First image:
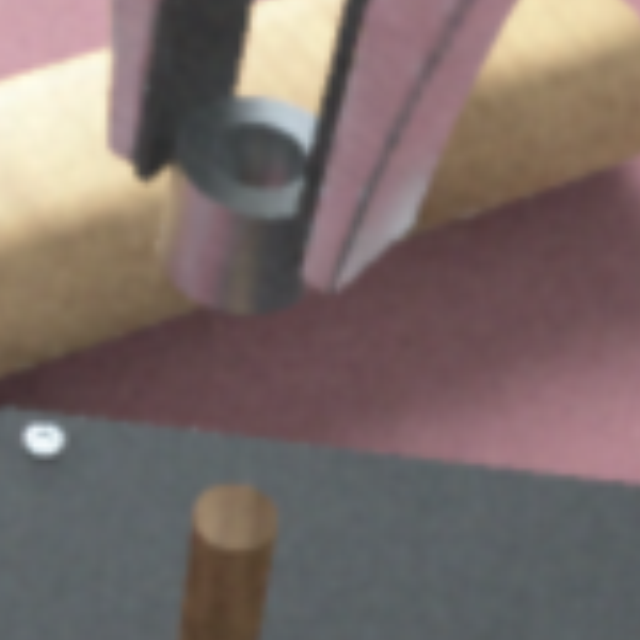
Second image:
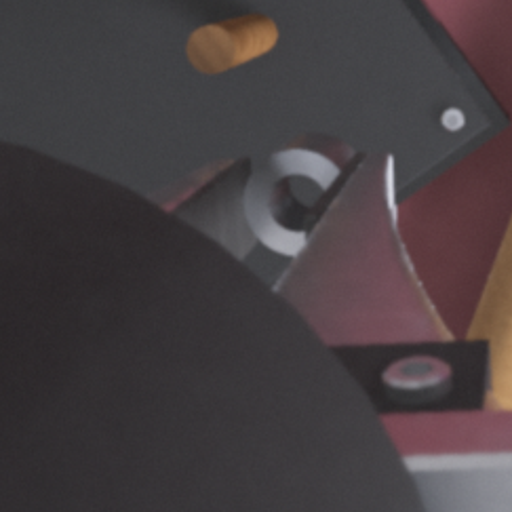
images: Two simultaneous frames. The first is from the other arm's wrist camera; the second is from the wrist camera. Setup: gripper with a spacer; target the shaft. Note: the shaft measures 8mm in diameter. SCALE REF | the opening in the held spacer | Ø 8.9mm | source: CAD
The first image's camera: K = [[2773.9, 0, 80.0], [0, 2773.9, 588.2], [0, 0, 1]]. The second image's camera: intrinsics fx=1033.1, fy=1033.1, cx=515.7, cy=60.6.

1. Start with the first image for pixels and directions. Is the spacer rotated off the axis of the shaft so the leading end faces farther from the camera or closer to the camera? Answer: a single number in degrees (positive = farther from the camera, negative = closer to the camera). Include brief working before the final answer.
If it were straight, the spacer would be seen about 45° from end-on
It's seen about 45° from end-on
Its back end leans 45 - 45 = 0°
=> 0
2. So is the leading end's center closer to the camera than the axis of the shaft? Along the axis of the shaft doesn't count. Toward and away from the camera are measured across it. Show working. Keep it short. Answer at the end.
The first image: leading end at (239, 255), shaft at (235, 516)
The second image: leading end at (316, 181), shaft at (211, 49)
Let g be the gap along the axis, d the offset away from the first image's camera, and s the offset to the right in the first image
s ≈ -2.9 mm
In the first image it looks 25.2 mm out along the axis: 0.64 g + 0.76 d + 0.01 s = 25.2
In the second image it looks 25.4 mm across the axis (down is positive): 0.96 d + 0.26 s = 25.4
Solving: g = 7.1 mm, d = 27.2 mm
=> no
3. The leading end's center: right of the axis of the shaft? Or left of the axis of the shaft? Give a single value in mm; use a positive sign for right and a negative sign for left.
-2.9
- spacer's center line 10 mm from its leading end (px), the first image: (255, 182)
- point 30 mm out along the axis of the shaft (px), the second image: (154, 69)
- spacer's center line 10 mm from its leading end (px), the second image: (302, 197)
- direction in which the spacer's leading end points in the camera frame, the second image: [0.02, -0.12, 0.99]
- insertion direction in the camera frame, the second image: [-0.04, -0.10, 0.99]
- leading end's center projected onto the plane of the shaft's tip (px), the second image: (322, 172)
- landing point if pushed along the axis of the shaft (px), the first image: (233, 304)
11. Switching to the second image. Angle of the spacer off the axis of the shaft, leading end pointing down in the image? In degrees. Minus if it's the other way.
-1
